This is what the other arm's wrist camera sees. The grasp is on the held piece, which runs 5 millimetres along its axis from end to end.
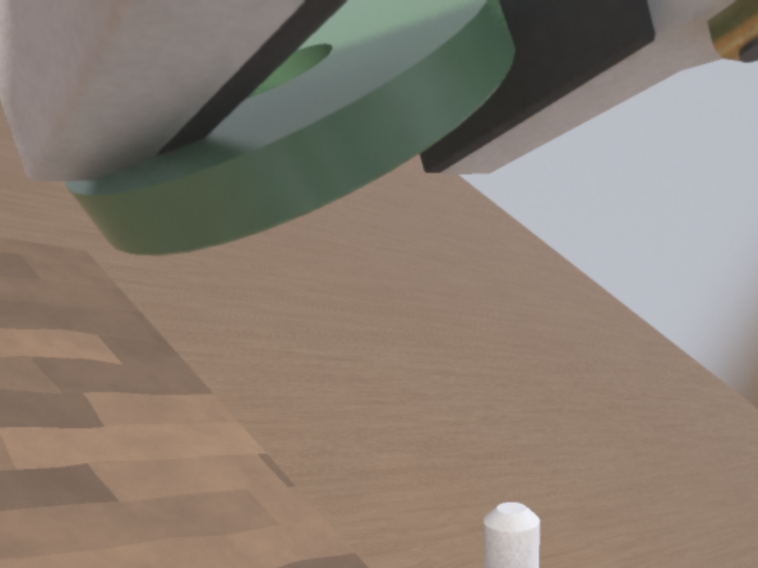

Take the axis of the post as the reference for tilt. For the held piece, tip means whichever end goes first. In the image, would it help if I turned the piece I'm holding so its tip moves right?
No
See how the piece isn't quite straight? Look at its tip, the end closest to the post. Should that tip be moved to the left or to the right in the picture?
Left
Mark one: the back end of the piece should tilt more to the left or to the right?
right
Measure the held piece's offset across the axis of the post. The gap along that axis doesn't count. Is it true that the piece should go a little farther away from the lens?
Yes
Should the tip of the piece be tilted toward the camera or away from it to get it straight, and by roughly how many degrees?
Toward the camera, 18°
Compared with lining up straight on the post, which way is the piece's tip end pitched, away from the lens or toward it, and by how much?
Away from the lens, 18°
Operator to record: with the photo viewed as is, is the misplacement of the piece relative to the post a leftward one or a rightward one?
Leftward
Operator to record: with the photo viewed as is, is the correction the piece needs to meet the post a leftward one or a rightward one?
Rightward
